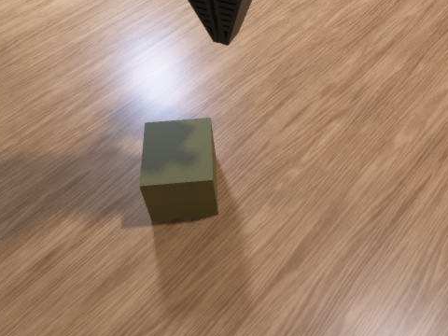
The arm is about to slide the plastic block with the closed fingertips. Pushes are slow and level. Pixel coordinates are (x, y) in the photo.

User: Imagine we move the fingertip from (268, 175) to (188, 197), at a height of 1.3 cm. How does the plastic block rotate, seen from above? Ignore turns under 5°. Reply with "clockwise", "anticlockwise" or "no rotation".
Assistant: clockwise
